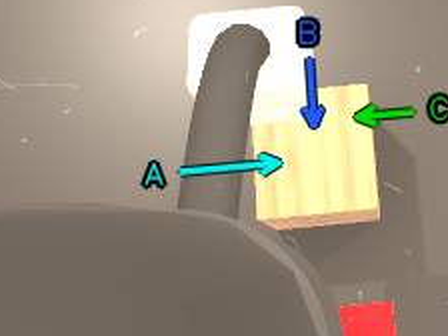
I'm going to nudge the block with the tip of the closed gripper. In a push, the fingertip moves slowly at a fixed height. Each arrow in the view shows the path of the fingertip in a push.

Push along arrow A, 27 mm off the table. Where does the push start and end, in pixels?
From (181, 171) to (278, 162)

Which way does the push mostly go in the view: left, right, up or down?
right

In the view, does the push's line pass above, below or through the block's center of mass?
Through it

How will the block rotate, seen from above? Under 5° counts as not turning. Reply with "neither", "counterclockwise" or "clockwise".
neither
